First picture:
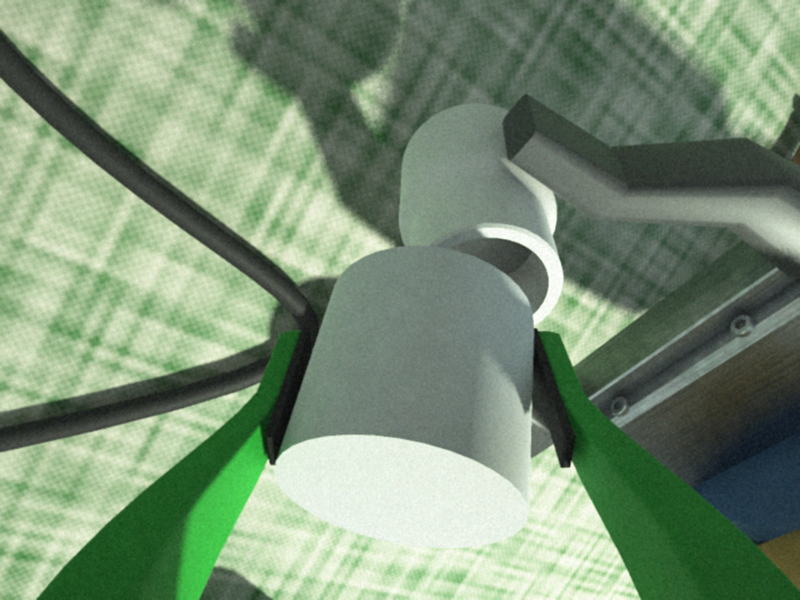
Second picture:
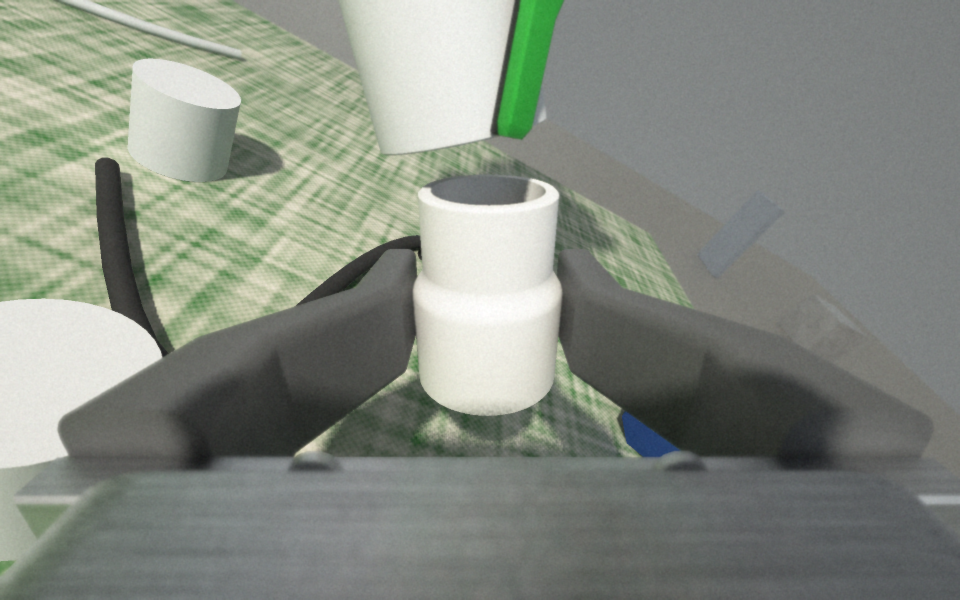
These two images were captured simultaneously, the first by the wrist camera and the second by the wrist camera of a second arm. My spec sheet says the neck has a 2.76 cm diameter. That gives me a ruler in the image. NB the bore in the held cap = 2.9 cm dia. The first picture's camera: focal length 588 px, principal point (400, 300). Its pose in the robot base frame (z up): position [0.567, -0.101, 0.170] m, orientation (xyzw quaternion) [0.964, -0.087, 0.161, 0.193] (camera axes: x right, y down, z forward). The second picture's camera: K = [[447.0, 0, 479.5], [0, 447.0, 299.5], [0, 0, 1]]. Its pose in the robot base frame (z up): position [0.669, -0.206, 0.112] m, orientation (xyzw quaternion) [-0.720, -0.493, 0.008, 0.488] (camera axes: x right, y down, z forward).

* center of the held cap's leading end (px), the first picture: (430, 318)
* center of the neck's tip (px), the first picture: (485, 289)
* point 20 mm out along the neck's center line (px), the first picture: (495, 372)
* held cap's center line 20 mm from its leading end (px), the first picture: (411, 423)
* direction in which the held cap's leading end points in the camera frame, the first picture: [0.17, -0.74, 0.65]
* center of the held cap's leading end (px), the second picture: (463, 135)
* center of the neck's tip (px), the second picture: (488, 189)
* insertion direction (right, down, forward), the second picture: [0.00, 0.88, 0.47]
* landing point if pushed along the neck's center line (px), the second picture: (463, 179)
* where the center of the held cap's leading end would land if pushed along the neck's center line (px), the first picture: (430, 285)

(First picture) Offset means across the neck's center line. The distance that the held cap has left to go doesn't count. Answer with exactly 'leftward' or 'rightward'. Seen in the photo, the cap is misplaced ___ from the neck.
leftward

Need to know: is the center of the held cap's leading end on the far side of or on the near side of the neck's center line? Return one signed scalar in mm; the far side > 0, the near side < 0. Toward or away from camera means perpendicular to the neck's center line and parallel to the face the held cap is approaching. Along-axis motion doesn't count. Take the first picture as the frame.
-2

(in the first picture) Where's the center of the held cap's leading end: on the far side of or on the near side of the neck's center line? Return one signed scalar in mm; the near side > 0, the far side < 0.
2

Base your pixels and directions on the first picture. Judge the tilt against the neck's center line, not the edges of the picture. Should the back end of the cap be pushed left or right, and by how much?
Right, 9°

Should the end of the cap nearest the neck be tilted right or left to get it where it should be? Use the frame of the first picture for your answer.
left

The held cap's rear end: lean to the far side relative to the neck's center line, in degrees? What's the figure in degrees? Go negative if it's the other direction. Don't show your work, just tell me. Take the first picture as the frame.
7

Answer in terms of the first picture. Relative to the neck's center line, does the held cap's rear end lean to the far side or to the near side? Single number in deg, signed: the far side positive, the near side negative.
7
